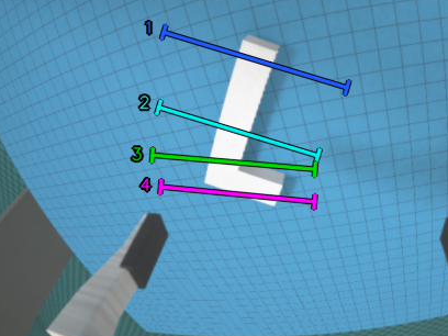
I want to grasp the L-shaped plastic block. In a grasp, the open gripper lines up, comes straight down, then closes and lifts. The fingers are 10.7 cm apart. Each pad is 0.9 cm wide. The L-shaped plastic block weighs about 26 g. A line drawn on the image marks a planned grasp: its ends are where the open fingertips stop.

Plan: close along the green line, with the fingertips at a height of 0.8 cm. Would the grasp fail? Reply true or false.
false
